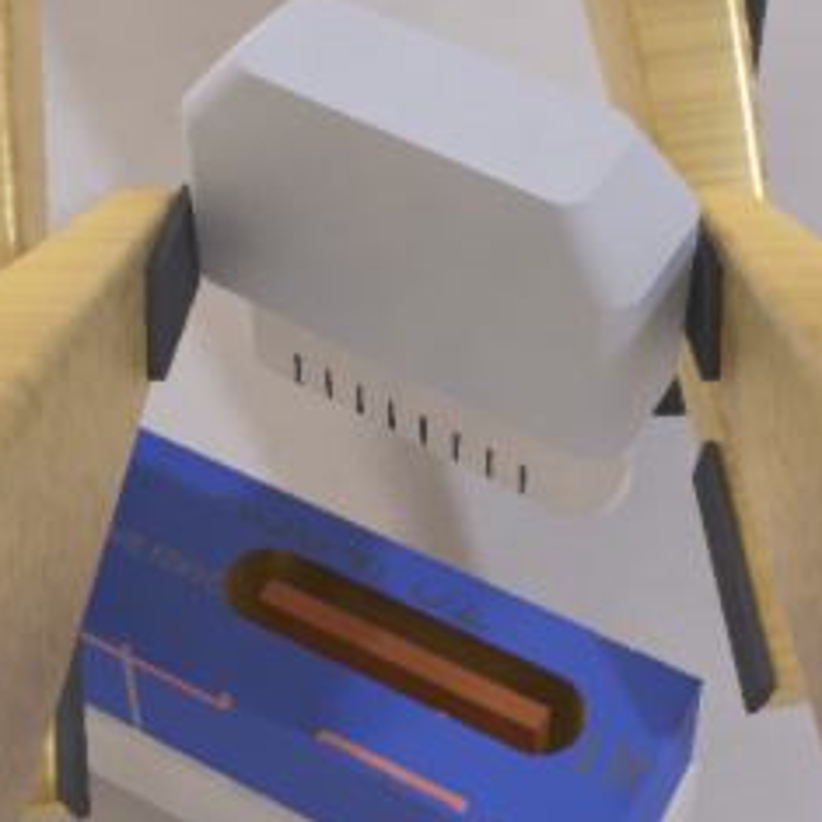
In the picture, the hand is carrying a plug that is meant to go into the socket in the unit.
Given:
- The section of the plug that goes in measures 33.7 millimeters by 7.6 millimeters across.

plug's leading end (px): (433, 406)
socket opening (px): (399, 646)
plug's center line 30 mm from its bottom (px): (433, 135)
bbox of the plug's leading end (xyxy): [233, 292, 643, 535]
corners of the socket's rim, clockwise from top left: (258, 534), (600, 693), (557, 770), (207, 601)
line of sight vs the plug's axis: 38°
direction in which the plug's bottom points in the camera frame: [0.00, 0.74, 0.67]
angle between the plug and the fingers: 60°
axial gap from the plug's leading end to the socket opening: 24.3 mm
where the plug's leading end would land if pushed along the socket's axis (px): (434, 596)
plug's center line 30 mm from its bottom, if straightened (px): (432, 115)
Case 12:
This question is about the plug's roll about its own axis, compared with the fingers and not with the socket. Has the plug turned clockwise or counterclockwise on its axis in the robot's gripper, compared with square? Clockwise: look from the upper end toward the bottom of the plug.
clockwise
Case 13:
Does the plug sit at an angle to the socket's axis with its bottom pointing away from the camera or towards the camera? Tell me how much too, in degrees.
away, 4°
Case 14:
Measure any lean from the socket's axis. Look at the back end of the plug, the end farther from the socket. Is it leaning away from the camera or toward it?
Toward it
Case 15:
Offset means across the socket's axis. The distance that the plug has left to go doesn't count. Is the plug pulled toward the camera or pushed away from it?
pushed
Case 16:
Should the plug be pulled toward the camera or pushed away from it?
pulled
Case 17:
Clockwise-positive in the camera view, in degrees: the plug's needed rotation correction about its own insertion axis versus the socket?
-2°
